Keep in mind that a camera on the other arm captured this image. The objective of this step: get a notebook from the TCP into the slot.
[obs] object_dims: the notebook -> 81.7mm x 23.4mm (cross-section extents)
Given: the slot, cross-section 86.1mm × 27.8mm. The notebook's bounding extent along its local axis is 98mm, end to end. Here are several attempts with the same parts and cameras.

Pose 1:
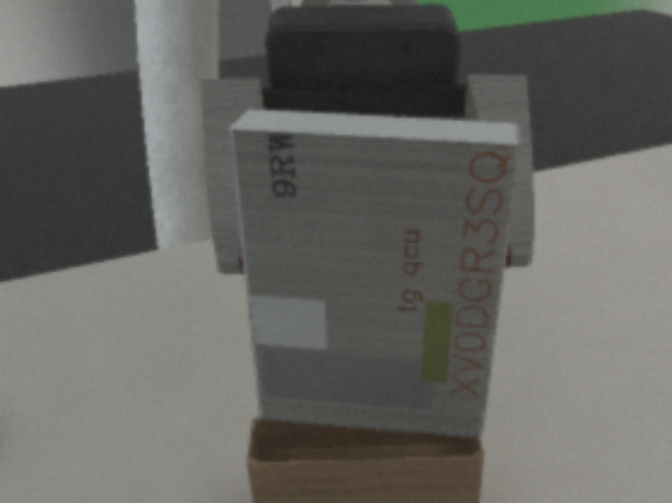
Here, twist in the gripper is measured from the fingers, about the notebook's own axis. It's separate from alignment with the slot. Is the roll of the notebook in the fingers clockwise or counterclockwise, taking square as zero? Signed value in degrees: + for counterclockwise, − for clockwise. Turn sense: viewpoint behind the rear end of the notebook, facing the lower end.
-9
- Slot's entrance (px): (365, 436)
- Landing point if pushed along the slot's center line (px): (374, 437)

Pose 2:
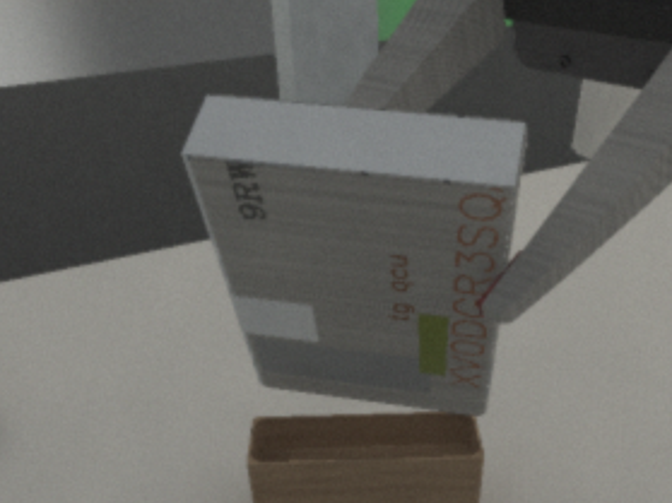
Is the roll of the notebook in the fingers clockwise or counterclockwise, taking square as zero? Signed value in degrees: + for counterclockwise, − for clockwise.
27
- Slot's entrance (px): (365, 436)
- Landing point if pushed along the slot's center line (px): (377, 435)

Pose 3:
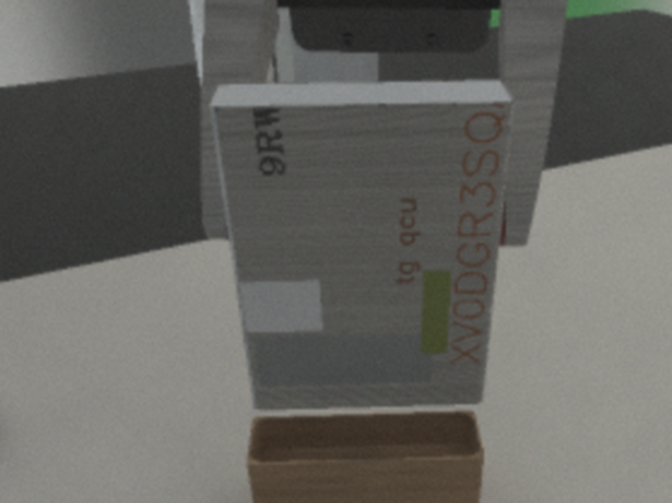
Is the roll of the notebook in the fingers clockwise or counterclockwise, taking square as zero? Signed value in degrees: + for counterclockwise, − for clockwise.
6
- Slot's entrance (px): (365, 436)
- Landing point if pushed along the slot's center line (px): (369, 436)

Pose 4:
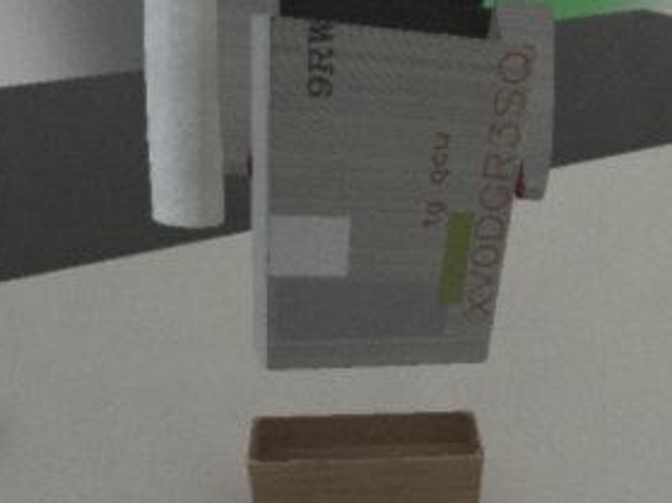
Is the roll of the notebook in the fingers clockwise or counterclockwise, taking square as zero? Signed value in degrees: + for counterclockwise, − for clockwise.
16
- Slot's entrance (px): (365, 436)
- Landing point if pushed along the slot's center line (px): (373, 432)

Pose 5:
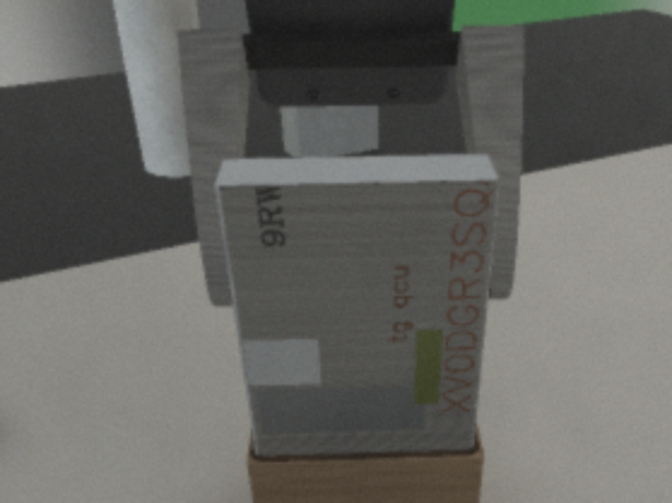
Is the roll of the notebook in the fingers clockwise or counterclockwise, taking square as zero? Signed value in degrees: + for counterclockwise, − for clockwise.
0
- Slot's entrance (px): (365, 436)
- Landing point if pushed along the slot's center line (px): (365, 436)

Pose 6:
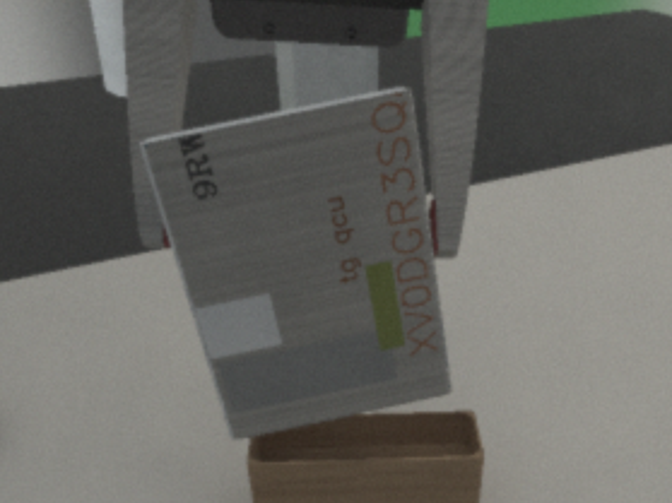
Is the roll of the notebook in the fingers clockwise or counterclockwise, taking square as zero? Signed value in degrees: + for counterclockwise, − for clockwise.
4
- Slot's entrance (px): (365, 436)
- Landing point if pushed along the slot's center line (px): (342, 435)

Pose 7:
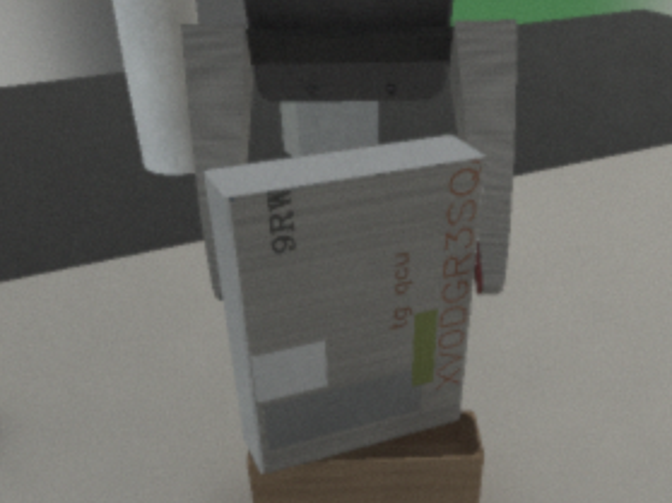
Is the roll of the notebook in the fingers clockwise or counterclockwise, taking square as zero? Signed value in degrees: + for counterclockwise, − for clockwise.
22
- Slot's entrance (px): (365, 436)
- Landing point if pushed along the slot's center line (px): (355, 434)

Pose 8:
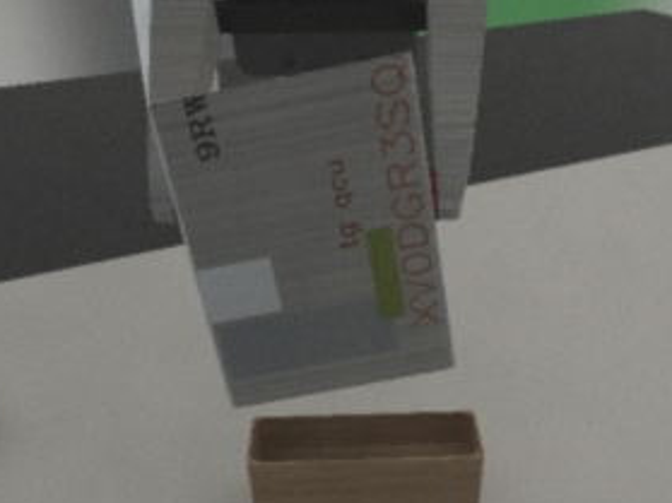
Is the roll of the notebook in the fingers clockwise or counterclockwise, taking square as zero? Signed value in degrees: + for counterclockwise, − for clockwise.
2
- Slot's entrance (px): (365, 436)
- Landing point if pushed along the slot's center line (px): (345, 428)
